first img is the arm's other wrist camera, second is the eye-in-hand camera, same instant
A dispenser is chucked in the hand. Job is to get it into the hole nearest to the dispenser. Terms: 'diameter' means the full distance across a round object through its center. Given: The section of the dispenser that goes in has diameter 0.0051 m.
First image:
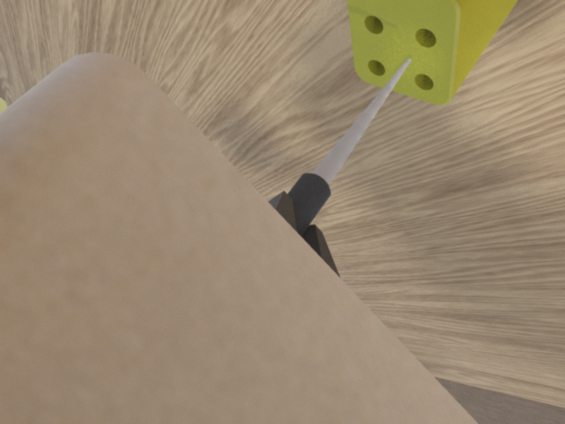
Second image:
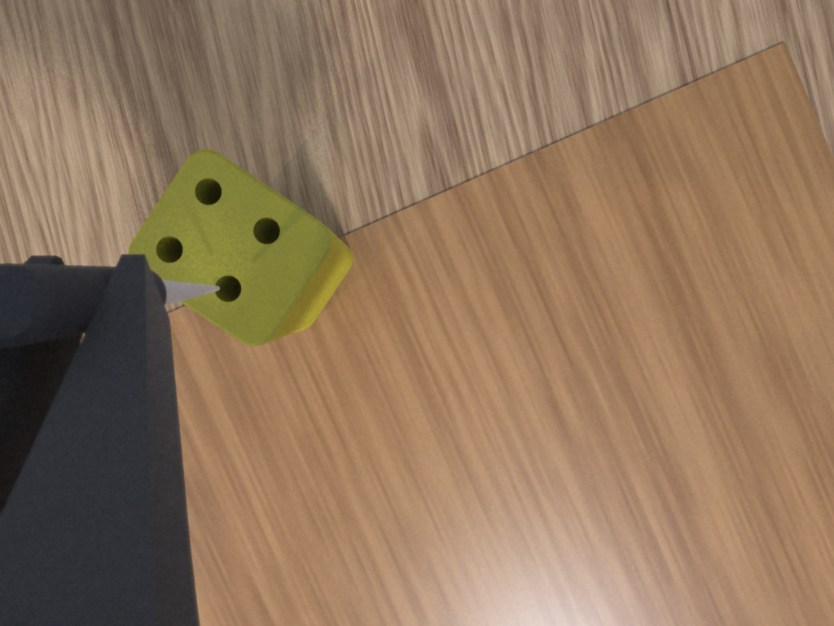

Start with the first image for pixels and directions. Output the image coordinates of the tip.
(409, 59)
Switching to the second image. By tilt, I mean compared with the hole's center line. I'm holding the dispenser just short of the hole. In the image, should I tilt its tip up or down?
Down
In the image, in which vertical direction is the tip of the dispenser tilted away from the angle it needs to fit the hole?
Up
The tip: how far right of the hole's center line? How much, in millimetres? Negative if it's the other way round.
0.0
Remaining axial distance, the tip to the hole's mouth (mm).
9.3 mm
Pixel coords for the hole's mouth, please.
(227, 288)
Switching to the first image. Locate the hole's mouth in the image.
(425, 38)
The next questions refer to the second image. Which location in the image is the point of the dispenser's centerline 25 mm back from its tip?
(183, 291)
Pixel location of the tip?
(217, 288)
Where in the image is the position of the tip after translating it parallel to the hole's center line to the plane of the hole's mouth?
(228, 288)
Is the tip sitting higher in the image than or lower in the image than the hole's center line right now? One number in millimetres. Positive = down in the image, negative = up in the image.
0.0
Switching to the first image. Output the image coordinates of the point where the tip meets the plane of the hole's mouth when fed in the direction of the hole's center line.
(425, 38)
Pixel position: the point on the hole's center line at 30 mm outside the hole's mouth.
(370, 112)
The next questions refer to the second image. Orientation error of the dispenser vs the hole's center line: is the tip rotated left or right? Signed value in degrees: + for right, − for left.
-0.8
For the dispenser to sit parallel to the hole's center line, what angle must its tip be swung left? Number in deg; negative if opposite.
-0.8
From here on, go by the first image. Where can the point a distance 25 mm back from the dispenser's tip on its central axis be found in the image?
(363, 121)
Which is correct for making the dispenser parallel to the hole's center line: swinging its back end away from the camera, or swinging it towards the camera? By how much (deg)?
1.8 degrees away
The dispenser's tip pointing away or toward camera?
away
